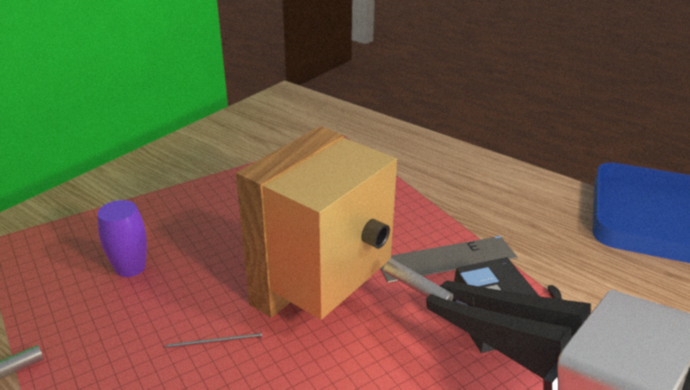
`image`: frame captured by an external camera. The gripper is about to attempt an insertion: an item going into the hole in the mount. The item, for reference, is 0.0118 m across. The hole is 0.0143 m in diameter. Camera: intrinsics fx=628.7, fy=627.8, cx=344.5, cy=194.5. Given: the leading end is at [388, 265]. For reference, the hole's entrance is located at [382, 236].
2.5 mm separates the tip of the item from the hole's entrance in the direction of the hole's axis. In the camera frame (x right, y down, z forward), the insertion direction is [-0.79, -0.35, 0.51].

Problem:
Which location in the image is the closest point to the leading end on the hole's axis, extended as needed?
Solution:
[385, 238]
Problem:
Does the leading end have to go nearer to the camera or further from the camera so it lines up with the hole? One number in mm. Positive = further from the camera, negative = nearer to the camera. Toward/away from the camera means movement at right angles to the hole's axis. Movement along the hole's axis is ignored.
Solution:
-25.9
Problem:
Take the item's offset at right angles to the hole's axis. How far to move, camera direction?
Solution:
25.9 mm toward the camera.
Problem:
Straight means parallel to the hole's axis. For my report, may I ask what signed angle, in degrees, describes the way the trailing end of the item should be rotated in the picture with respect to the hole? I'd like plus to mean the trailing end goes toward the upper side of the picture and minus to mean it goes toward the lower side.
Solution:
+4°
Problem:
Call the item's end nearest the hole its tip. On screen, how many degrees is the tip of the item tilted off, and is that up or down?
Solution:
4°, up
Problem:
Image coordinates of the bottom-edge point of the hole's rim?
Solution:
[378, 245]
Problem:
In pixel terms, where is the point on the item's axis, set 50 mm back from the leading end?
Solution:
[442, 297]
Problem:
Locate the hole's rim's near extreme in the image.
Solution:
[378, 234]
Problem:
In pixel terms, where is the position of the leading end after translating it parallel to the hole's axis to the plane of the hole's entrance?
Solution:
[385, 264]
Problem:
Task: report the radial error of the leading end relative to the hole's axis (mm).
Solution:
31.2 mm
